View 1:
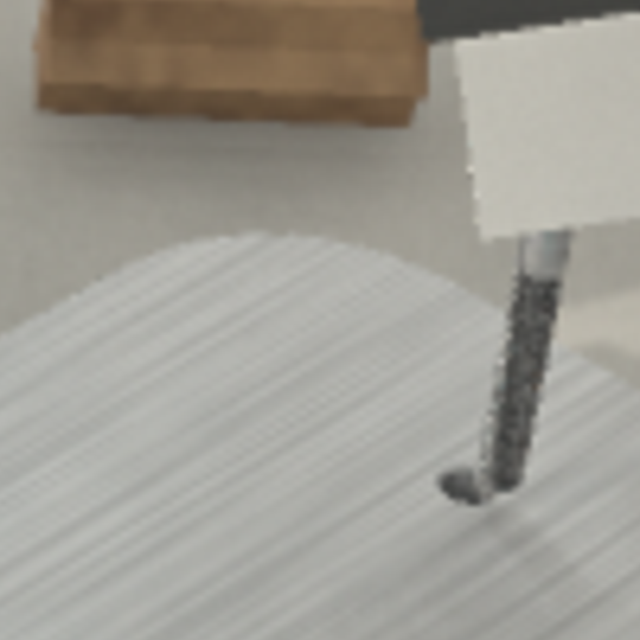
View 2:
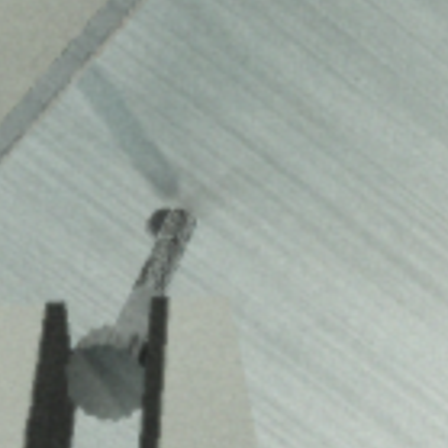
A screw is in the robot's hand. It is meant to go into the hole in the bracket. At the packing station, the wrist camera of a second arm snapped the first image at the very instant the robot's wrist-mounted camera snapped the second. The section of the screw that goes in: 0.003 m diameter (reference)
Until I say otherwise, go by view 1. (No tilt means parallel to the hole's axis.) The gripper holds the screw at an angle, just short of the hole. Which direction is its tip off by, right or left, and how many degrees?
Right, 3 degrees
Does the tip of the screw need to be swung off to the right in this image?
No.
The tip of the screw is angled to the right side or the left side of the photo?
It is angled to the right side.
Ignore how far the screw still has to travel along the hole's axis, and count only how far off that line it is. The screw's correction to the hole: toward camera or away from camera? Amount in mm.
Away from camera, 1.5 mm.
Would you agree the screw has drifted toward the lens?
Yes
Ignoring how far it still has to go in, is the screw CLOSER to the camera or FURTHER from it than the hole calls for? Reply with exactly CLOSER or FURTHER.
CLOSER
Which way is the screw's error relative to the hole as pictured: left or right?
Right
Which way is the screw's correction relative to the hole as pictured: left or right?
Left
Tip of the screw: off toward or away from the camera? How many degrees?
Toward, 9°
